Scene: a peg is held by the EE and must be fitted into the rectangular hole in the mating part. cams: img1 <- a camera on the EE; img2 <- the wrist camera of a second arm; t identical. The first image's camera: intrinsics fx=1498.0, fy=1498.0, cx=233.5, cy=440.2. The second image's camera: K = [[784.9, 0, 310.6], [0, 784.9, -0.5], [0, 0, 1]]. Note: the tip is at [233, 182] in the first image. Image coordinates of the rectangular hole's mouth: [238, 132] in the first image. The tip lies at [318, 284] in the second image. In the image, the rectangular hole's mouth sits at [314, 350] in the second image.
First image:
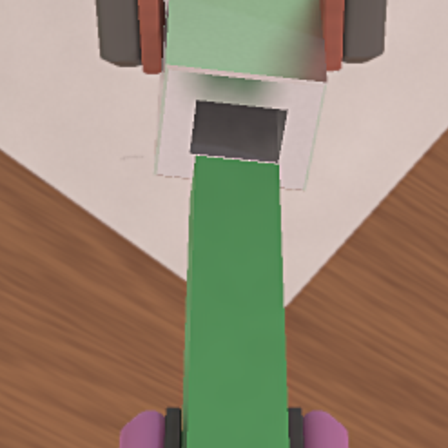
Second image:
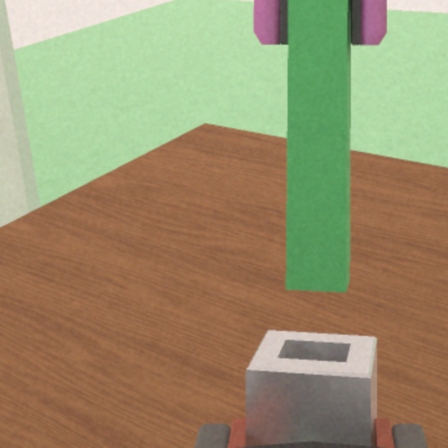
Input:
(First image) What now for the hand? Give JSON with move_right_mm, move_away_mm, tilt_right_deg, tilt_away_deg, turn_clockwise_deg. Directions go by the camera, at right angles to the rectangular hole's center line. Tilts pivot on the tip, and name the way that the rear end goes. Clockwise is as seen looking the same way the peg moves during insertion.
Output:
{"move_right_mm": 0.5, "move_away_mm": 0.4, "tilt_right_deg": 0, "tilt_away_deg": 0, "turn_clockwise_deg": 0}
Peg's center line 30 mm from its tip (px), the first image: [233, 370]
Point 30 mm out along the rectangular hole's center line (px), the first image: [238, 304]
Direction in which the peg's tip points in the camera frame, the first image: [0.00, -0.72, 0.69]
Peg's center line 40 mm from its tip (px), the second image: [320, 26]
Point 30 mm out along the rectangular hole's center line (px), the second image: [316, 154]
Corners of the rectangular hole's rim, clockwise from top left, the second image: [285, 339], [350, 343], [346, 362], [277, 357]
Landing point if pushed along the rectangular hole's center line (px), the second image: [318, 351]
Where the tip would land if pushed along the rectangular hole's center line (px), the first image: [233, 129]
